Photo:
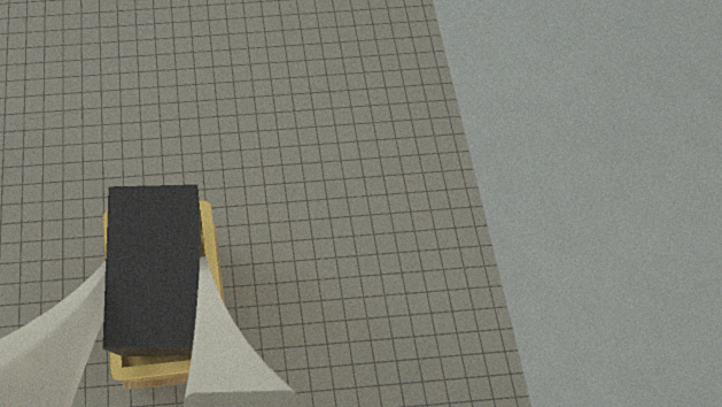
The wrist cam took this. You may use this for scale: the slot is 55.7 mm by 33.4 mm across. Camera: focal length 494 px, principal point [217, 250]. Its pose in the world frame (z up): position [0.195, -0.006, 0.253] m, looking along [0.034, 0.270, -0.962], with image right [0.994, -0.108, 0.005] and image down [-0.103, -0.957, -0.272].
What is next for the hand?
Twist the held block 4.6° counterclockwise, as seen from its top. Then push it straight in.

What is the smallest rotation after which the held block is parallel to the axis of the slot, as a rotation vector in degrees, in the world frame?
[0, 0, 0]

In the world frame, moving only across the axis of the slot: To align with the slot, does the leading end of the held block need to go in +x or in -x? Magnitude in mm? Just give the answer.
0 mm

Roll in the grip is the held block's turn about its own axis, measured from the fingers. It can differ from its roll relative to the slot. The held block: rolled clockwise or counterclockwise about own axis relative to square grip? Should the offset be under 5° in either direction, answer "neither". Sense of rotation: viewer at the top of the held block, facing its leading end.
neither

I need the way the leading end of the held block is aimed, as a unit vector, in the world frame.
[0.00, 0.00, -1.00]

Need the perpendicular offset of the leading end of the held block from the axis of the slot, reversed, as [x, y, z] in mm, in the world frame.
[-0.3, 0.2, 0.0]
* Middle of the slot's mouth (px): [162, 285]
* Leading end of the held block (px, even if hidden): [163, 285]
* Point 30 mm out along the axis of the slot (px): [153, 265]
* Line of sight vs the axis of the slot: 13.1°
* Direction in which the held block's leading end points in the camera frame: [0.00, 0.28, 0.96]
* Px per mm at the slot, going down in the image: 2.7
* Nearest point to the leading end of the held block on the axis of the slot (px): [162, 284]
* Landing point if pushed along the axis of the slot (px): [163, 285]
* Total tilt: 0.3°
